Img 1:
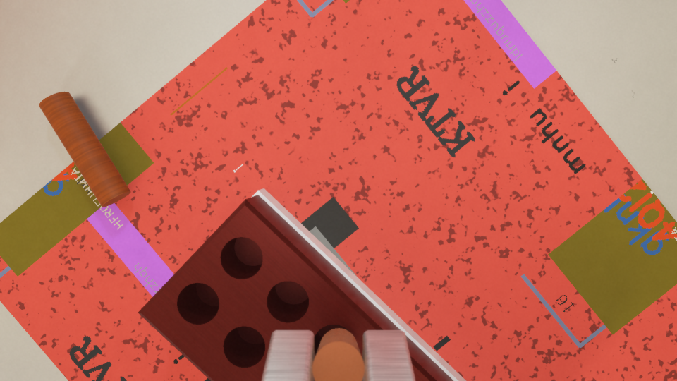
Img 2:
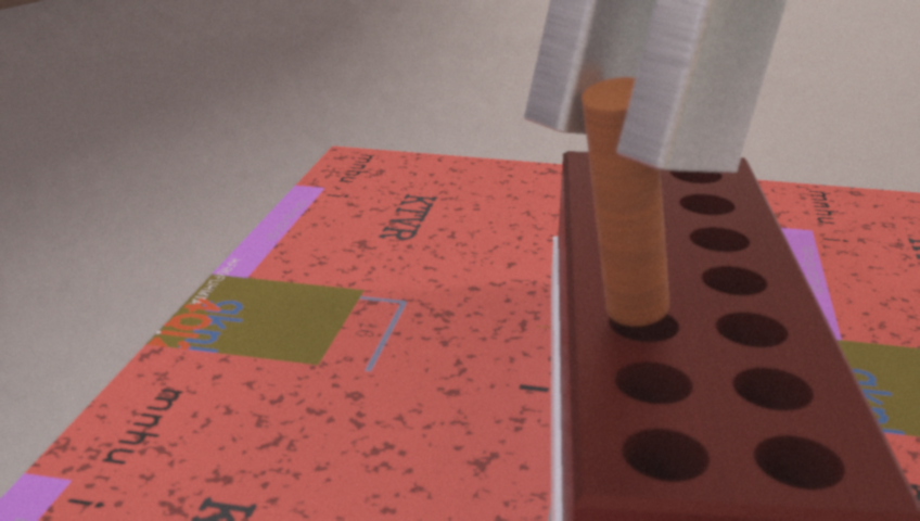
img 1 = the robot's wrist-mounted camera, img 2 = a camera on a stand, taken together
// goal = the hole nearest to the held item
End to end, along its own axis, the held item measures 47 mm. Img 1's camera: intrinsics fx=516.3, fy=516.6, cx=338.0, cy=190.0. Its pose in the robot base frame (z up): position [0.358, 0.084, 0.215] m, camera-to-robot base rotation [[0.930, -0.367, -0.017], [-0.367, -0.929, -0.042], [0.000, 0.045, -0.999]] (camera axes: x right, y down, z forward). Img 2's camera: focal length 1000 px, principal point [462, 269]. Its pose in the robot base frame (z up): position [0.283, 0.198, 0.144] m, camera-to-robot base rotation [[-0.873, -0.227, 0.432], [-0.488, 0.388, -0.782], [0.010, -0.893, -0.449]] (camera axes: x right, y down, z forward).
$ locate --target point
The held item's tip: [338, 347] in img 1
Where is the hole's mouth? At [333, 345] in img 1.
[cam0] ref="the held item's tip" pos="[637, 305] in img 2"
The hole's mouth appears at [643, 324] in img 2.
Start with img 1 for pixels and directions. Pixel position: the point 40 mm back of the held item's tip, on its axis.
[338, 364]

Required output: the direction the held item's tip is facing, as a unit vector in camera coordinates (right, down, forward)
[0.00, 0.19, 0.98]

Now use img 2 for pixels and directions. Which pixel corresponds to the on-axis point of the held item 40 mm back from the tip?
[621, 127]

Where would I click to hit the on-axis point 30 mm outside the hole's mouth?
[658, 183]

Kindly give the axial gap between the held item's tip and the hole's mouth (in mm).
3.6 mm

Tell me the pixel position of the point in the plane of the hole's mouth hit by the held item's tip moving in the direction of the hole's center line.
[636, 321]

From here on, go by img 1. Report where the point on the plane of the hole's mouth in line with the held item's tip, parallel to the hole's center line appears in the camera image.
[338, 343]

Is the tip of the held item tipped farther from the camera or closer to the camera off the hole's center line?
farther

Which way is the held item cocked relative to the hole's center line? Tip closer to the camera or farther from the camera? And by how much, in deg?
farther, 13.7°

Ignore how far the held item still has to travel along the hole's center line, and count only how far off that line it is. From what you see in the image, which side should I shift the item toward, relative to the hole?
The left

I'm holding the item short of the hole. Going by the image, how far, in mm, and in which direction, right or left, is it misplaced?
1.6 mm, right
